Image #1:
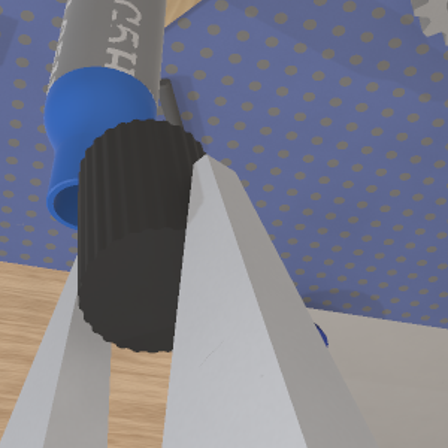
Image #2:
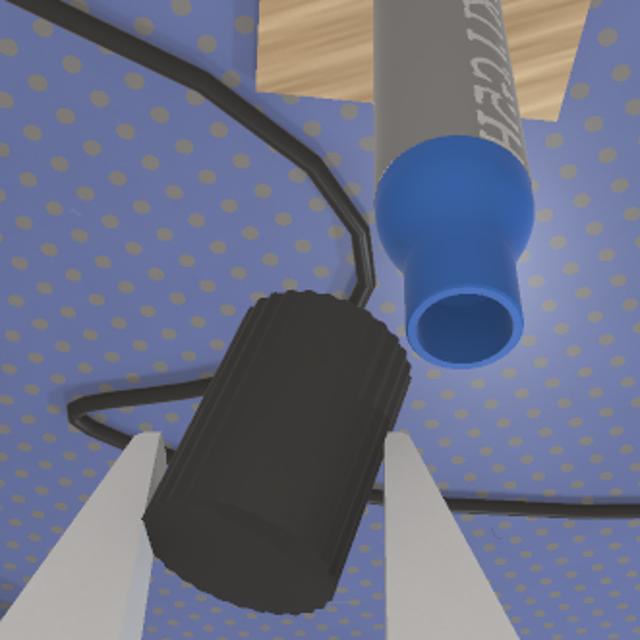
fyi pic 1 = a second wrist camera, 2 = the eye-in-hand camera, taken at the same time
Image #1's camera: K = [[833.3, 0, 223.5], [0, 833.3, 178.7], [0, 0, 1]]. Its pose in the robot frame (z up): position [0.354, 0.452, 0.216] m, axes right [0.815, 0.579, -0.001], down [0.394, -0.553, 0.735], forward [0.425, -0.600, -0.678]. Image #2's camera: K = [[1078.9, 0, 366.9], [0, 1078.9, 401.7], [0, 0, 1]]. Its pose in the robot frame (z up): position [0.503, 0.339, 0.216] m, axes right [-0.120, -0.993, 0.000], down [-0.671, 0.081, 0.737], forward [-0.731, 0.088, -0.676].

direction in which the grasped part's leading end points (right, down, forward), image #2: [0.29, -0.75, 0.60]
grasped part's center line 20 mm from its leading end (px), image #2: (273, 476)
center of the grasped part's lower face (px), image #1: (145, 177)
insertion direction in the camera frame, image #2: [0.00, -0.74, 0.68]
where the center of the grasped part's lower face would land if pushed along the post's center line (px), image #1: (146, 157)
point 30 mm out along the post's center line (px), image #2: (480, 511)
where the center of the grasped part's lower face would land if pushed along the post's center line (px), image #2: (326, 329)
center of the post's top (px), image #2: (464, 329)

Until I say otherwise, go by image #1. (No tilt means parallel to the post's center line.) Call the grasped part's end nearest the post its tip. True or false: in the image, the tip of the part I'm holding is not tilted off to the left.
False

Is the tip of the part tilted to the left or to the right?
The tip is tilted to the left.

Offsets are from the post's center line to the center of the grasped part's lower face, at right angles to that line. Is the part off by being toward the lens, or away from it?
Toward the lens, 15.6 mm.

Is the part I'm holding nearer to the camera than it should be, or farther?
It's nearer than it should be.
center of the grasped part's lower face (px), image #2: (325, 355)

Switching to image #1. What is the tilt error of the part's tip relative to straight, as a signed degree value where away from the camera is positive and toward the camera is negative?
+16°

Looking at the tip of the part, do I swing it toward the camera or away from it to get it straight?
Toward
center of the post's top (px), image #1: (87, 207)
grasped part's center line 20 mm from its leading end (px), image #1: (153, 244)
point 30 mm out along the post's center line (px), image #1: (67, 342)
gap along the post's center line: 4.8 mm
